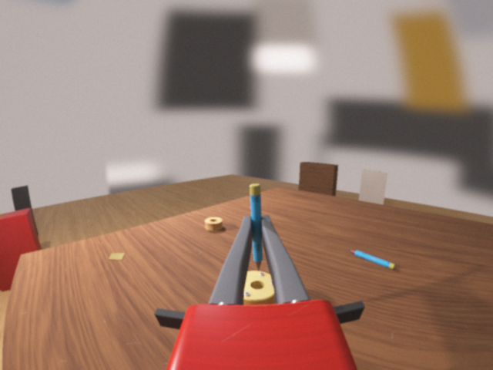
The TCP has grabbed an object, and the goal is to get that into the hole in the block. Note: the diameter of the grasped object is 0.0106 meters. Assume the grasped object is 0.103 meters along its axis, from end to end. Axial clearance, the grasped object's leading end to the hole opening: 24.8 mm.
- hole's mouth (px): (257, 284)
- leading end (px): (258, 270)
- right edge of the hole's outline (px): (264, 285)
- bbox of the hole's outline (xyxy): [250, 280, 264, 289]
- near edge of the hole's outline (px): (257, 289)
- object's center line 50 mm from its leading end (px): (257, 233)
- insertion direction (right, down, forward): [-0.01, 0.98, 0.20]
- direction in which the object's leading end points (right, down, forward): [0.06, 0.97, 0.24]
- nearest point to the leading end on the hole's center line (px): (258, 269)
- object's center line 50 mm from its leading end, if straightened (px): (260, 232)
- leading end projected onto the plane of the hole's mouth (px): (257, 285)

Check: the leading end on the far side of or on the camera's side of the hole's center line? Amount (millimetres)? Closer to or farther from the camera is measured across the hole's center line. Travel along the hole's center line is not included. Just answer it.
camera's side, 1.9 mm

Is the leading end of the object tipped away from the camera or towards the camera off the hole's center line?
away

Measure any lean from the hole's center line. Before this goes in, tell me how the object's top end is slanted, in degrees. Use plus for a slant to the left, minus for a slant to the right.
+4°
